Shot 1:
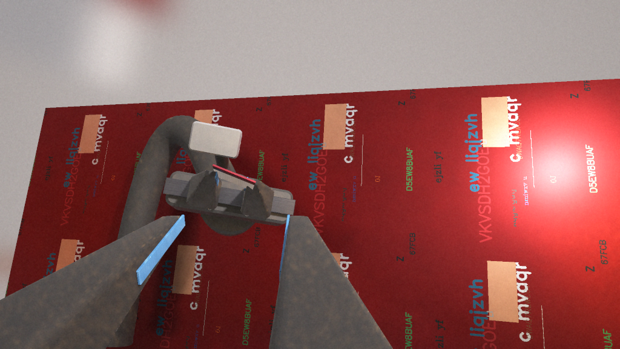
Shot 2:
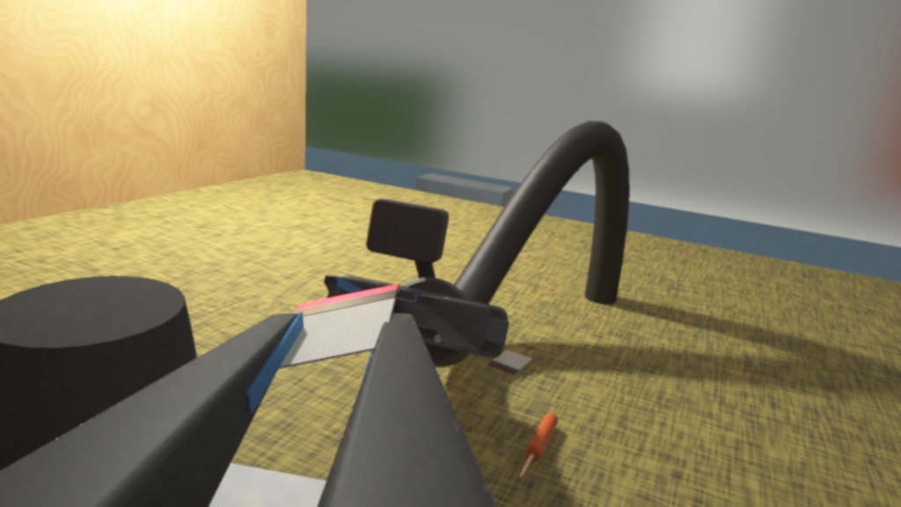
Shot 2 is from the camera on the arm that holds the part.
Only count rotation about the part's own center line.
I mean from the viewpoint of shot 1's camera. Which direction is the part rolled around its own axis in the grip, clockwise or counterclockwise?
clockwise
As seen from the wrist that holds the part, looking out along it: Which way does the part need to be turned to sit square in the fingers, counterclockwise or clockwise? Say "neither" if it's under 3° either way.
clockwise
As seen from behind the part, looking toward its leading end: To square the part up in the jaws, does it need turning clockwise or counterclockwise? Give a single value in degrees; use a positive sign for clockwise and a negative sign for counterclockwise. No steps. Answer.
12
